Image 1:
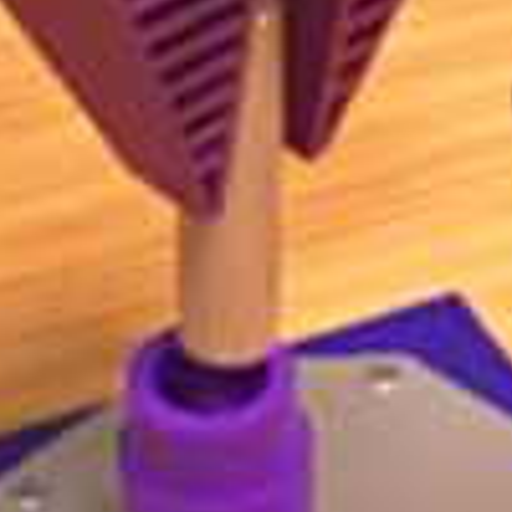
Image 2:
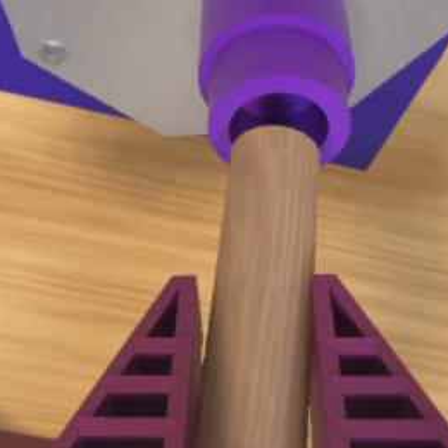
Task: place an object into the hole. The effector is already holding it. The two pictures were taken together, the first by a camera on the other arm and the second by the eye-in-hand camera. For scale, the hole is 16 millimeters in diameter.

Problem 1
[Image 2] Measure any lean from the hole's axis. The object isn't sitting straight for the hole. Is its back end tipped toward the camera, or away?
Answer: Away
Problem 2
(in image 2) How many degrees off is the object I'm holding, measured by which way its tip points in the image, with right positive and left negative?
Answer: 5.8°
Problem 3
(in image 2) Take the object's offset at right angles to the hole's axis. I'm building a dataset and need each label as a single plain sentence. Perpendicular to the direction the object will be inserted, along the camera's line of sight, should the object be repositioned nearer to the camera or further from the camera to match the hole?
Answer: It should be repositioned further from the camera.
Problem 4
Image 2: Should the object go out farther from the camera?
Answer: Yes
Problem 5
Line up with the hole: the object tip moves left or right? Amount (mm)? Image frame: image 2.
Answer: Right, 0.6 mm
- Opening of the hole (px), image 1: [211, 374]
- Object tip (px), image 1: [229, 339]
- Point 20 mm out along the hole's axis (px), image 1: [203, 258]
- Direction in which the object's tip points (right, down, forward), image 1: [-0.07, 0.83, 0.55]
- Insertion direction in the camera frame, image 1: [-0.04, 0.77, 0.64]
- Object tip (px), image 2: [275, 151]
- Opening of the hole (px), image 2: [278, 130]
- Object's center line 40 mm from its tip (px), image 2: [252, 408]
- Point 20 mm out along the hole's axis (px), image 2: [283, 228]
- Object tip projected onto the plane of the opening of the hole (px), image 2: [274, 115]
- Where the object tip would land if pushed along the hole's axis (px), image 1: [231, 383]
